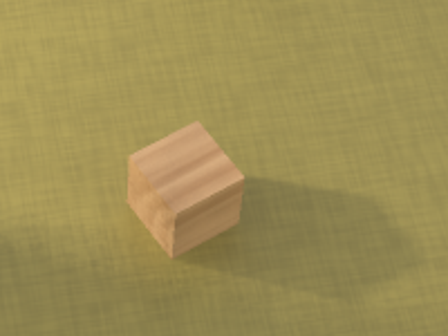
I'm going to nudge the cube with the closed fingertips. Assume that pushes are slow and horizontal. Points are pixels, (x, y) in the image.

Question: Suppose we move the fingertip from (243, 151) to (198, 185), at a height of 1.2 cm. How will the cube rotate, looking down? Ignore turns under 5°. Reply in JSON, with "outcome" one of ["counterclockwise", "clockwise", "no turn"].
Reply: {"outcome": "no turn"}
